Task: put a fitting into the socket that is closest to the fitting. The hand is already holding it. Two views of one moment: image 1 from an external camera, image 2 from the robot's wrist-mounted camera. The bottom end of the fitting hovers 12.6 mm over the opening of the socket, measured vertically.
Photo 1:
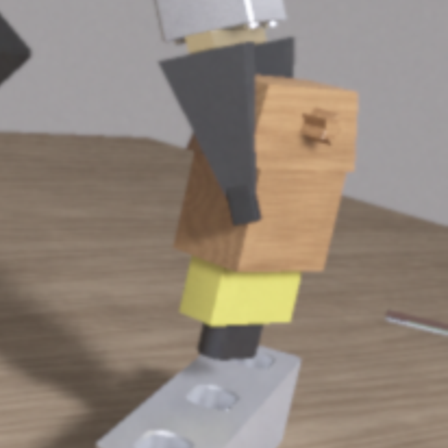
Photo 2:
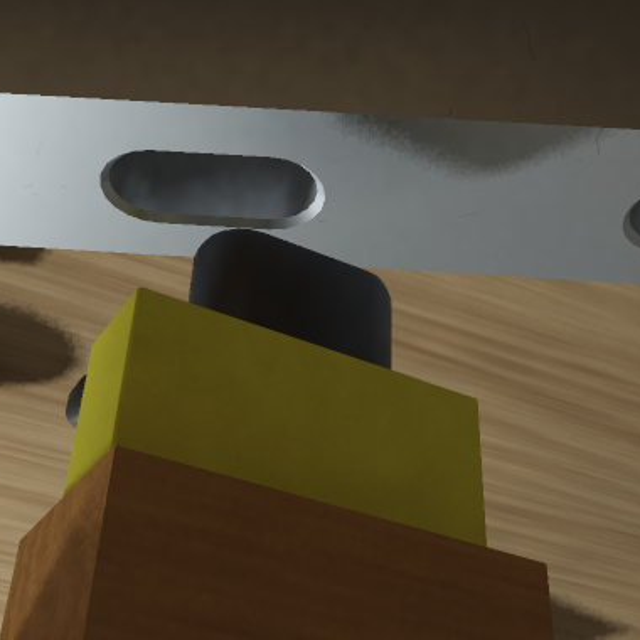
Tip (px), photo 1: (226, 354)
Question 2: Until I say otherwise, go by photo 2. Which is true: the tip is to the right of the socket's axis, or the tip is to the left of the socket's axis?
Right
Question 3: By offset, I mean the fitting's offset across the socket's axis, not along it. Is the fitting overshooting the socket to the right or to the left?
right
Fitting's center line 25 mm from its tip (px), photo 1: (242, 285)
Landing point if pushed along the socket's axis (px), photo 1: (218, 389)
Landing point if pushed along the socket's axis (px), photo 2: (299, 192)
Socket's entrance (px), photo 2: (212, 191)
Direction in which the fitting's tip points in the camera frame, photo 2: [0.06, -0.80, 0.60]
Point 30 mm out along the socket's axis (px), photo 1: (232, 312)
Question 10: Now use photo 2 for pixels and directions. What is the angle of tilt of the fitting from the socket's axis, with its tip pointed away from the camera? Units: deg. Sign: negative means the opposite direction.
0
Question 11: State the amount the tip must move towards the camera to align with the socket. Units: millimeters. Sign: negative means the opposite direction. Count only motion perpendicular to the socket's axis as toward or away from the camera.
-1
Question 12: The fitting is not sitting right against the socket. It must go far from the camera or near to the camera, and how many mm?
Far from the camera, by 1 mm.
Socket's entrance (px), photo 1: (213, 396)
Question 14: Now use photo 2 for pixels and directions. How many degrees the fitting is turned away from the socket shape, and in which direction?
27° clockwise
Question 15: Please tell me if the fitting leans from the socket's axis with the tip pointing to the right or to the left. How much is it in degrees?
0°
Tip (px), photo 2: (294, 273)
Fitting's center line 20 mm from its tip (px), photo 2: (285, 423)
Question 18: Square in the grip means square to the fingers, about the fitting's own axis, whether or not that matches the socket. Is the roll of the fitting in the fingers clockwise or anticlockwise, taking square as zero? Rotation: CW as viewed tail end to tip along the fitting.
Clockwise
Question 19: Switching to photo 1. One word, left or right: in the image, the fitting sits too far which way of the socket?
right
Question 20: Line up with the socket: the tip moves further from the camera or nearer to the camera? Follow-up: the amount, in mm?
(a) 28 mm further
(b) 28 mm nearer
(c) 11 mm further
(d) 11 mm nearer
d
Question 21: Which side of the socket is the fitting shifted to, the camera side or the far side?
The far side, 11 mm.
